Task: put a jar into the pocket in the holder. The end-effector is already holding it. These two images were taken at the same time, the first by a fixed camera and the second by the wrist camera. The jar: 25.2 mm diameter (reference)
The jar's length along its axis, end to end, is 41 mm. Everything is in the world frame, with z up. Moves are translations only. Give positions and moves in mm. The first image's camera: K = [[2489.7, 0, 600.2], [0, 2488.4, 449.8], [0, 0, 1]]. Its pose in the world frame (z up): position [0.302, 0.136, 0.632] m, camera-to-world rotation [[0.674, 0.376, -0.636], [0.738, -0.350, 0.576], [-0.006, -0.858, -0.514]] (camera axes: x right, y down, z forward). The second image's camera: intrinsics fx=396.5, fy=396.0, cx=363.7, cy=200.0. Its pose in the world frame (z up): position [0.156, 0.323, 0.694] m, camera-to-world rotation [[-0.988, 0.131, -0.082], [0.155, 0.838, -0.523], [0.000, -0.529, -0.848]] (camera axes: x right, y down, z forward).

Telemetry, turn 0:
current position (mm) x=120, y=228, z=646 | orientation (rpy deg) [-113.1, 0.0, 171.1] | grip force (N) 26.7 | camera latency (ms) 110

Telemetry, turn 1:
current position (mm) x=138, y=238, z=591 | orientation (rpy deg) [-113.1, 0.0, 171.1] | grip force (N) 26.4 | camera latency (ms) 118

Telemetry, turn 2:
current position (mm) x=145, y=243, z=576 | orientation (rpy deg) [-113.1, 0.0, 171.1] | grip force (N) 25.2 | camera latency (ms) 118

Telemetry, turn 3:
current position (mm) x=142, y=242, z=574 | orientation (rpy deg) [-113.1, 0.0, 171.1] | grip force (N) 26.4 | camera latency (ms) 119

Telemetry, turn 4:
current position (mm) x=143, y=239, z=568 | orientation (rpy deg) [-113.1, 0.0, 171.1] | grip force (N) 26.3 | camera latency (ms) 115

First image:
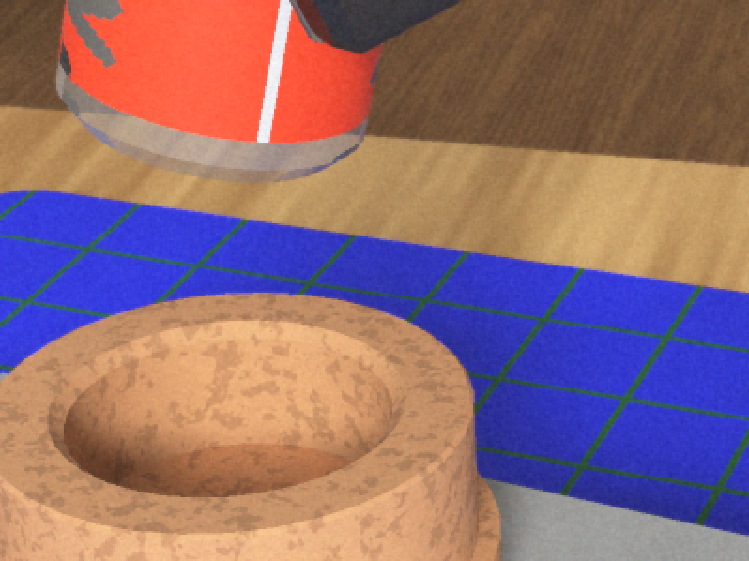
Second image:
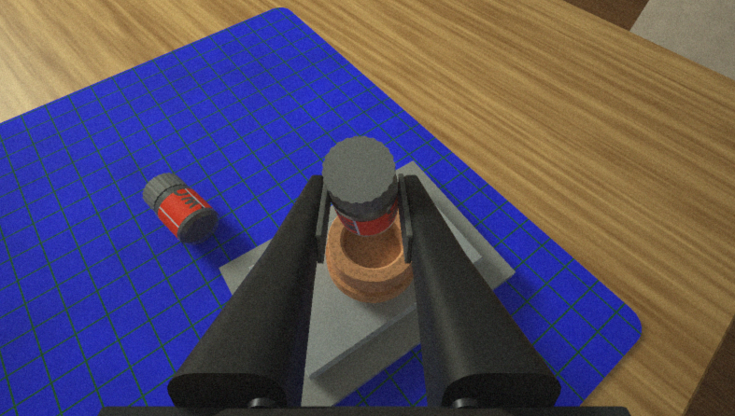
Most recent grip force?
26.3 N
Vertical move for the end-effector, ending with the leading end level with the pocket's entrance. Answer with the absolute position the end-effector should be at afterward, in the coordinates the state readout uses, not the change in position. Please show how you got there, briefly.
Now at x=143, y=239, z=568
Move by x=0, y=0, z=-27
x: 143 + 0 = 143
y: 239 + 0 = 239
z: 568 - 27 = 541
Answer: x=143, y=239, z=541
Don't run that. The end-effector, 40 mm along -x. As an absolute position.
x=103, y=239, z=568
